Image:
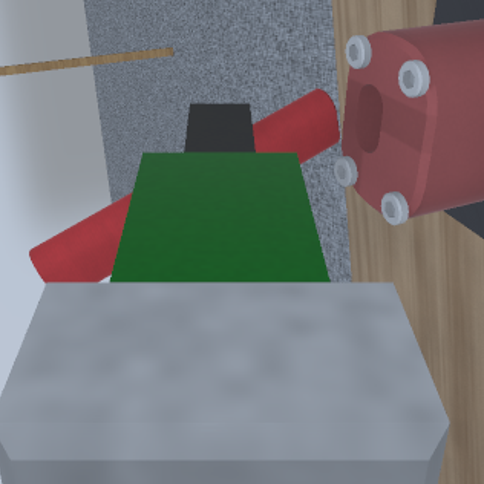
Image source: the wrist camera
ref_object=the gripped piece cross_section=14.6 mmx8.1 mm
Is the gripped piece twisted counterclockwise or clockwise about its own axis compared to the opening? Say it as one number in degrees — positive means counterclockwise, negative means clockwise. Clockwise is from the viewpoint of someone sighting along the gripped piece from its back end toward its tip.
-12
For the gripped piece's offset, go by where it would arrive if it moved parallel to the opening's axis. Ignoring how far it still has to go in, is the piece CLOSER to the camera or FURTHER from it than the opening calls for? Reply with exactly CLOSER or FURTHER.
FURTHER
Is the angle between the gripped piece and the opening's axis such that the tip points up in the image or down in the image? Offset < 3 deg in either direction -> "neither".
Up
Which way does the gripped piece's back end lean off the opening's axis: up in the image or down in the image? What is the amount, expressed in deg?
19 deg down
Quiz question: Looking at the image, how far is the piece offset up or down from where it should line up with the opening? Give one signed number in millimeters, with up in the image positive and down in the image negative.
+2.3 mm
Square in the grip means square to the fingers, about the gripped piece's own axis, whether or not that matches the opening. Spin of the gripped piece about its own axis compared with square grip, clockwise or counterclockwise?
Clockwise
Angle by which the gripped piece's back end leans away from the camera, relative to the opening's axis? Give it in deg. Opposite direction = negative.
9
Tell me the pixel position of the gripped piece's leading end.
x=329, y=114
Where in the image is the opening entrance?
x=368, y=119
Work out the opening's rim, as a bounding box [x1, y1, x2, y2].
[355, 84, 382, 153]
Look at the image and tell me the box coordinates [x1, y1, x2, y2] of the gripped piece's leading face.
[318, 89, 339, 139]
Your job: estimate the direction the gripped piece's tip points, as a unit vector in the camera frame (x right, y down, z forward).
[0.85, -0.49, 0.17]
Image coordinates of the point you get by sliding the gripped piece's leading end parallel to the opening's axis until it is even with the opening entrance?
x=353, y=110
